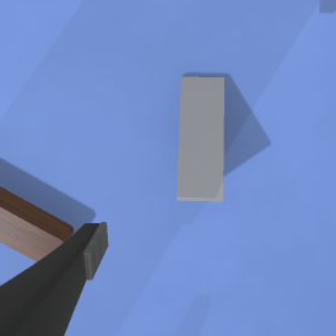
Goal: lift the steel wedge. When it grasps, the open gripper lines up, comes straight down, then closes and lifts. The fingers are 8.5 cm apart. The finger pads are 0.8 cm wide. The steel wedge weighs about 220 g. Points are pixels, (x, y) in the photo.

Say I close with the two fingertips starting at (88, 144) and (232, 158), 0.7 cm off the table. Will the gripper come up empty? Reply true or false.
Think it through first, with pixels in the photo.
Way in: clear.
The fingers overlap it by 2.0 cm from their tips.
Width at the pads: 2.6 cm
Once gripped, the pads press on it about 10° from head-on.
Weight: about 220 g
Center of mass: (201, 148), 0.5 cm horizontally from the middle of where it's gripped
The pads can hold that.
Answer: false
